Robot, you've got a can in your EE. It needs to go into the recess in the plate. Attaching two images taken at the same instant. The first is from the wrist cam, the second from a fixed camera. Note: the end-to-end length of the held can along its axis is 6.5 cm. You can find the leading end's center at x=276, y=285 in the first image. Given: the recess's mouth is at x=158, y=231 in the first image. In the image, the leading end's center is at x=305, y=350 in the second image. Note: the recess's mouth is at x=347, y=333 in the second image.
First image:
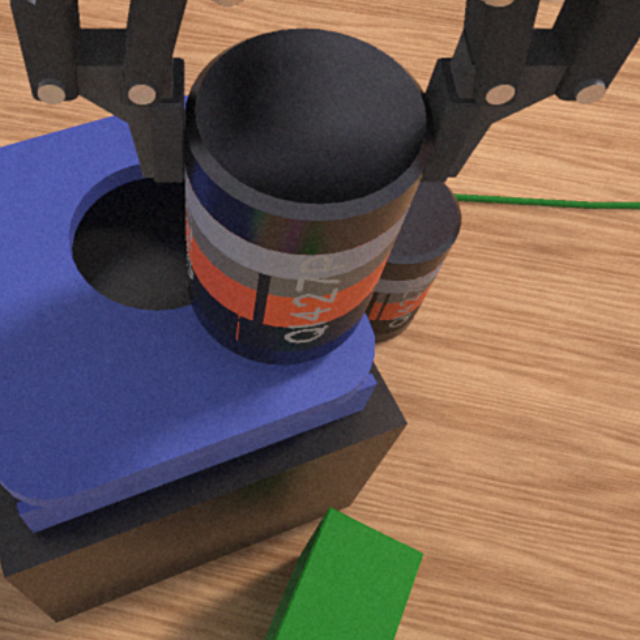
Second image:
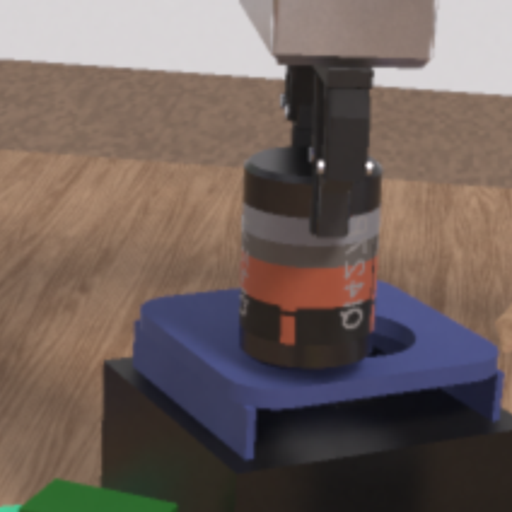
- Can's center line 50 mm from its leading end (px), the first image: x=299, y=163
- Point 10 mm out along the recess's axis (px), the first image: x=157, y=210
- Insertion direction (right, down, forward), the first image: [0.00, 0.51, 0.86]
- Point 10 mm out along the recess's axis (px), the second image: x=349, y=306
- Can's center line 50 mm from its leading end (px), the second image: x=311, y=207
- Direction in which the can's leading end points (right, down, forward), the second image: [-0.02, 0.92, 0.39]
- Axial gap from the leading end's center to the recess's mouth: 4.7 mm
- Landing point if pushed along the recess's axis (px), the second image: x=304, y=363
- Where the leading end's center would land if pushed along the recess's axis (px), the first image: x=275, y=294
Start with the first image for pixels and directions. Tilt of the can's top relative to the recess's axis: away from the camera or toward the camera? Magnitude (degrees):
Toward, 1°
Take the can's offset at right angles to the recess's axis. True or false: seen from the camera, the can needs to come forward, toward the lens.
False
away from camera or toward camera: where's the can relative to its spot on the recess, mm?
toward camera, 17.8 mm
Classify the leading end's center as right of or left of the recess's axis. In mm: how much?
Right, 31.9 mm
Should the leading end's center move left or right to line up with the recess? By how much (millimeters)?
Left, 31.9 mm
